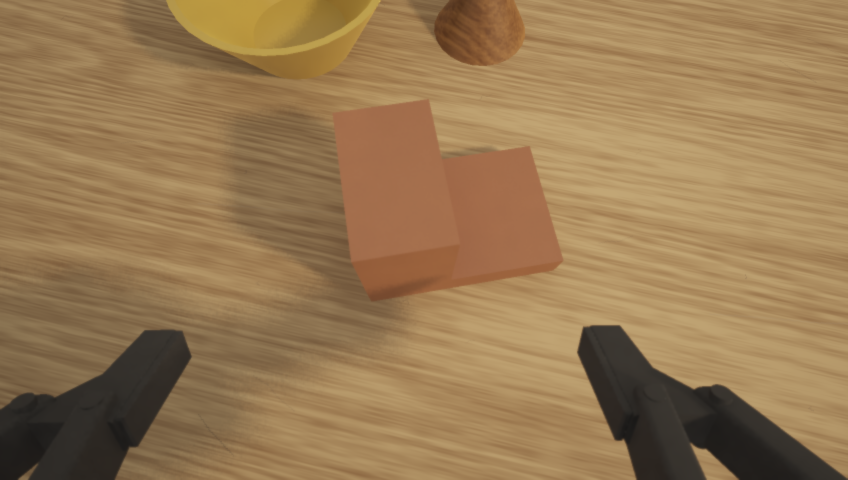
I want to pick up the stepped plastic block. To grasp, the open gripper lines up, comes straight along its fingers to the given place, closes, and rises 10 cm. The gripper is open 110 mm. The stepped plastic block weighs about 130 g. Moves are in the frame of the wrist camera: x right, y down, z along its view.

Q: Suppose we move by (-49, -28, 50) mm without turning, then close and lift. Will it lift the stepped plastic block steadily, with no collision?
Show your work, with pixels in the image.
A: Open fingertips: (132, 242) and (411, 240)
Their height above the table: 24 mm
Way in: a finger hits the stepped plastic block at (412, 265).
Answer: No

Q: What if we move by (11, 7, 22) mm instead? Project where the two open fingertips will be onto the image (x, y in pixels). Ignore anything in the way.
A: (256, 349) and (588, 345)

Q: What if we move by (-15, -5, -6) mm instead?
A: (117, 330) and (530, 326)

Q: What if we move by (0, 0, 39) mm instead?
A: (243, 318) and (542, 315)

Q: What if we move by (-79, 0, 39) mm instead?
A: (28, 318) and (329, 315)
